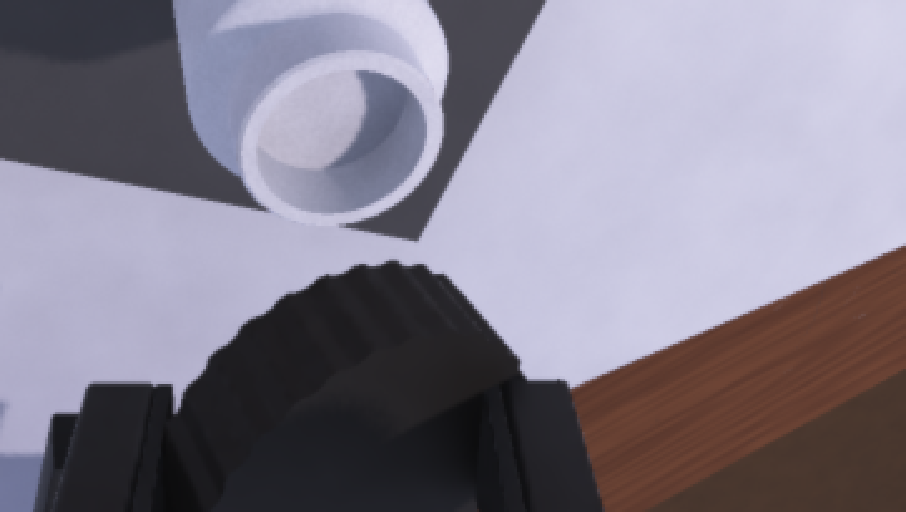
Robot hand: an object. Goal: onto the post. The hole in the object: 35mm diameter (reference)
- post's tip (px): [342, 144]
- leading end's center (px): [324, 409]
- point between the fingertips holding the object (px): [328, 439]
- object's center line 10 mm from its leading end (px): [368, 481]
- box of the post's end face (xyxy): [241, 57, 440, 225]
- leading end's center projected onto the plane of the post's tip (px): [260, 144]
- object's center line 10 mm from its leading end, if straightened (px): [343, 488]
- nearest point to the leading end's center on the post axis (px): [435, 402]
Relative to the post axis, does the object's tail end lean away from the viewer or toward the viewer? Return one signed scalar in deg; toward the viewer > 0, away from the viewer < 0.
-5
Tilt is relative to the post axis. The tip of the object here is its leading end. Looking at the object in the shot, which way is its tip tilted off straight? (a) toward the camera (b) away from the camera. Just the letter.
a
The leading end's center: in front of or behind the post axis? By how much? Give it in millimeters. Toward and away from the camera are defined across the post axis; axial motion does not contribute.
in front, 5.1 mm
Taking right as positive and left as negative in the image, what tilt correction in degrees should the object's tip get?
16°
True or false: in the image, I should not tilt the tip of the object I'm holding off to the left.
True
